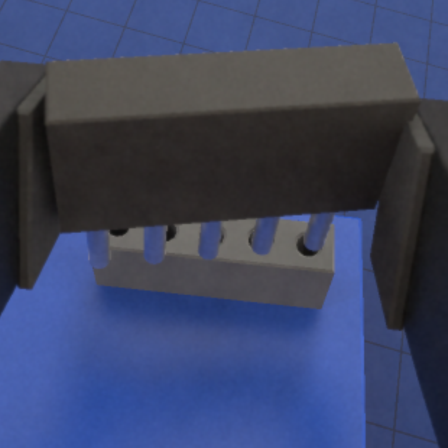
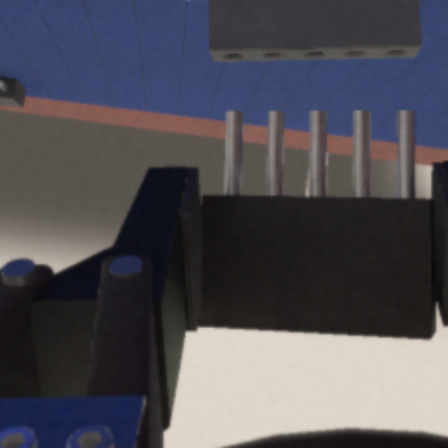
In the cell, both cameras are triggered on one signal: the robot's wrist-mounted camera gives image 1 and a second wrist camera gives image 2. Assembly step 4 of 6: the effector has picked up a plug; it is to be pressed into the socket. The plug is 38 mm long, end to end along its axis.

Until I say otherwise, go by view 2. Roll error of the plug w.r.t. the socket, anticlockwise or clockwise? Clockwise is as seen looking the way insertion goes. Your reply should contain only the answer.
anticlockwise
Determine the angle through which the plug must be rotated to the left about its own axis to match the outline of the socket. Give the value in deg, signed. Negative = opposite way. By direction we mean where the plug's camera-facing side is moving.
-13
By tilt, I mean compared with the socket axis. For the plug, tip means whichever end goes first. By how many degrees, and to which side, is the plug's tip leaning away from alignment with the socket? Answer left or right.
3 degrees, right
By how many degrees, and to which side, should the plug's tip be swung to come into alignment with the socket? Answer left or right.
3 degrees, left
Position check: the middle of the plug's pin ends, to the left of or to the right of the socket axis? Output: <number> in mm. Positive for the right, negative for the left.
0.4
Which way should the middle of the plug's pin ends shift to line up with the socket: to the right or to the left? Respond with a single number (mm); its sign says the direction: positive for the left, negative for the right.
0.4
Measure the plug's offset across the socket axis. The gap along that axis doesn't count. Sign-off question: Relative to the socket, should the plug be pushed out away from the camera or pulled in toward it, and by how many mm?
Out away from the camera, 8.8 mm
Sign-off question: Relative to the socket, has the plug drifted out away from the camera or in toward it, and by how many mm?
In toward the camera, 8.8 mm
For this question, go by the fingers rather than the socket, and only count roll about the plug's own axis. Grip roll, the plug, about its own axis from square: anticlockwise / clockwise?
anticlockwise
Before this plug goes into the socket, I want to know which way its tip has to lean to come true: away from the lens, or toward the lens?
Away from the lens
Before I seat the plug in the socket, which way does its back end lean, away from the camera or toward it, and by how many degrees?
Away from the camera, by 4 degrees.
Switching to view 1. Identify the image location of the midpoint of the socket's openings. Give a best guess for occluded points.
(212, 234)
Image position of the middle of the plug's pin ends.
(208, 250)
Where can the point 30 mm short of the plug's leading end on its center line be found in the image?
(225, 125)
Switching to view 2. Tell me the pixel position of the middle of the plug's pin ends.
(318, 111)
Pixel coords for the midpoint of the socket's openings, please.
(315, 54)
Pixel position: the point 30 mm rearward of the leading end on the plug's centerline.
(316, 281)
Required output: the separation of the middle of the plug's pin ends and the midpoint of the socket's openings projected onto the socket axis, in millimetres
12.9 mm
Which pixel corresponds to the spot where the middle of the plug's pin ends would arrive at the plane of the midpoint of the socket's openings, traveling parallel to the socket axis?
(316, 43)
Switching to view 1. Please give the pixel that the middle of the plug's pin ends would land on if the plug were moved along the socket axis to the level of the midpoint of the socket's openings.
(206, 284)
